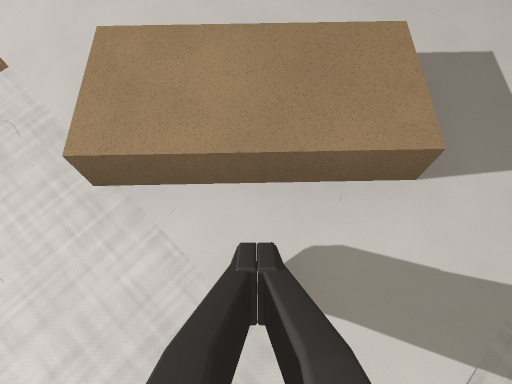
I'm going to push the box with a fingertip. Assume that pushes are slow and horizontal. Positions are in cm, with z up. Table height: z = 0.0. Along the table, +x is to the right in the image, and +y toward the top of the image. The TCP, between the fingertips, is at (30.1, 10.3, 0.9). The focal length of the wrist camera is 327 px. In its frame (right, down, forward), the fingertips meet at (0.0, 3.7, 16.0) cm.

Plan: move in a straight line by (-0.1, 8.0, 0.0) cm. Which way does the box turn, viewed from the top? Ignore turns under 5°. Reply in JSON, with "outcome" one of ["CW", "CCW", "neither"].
{"outcome": "neither"}
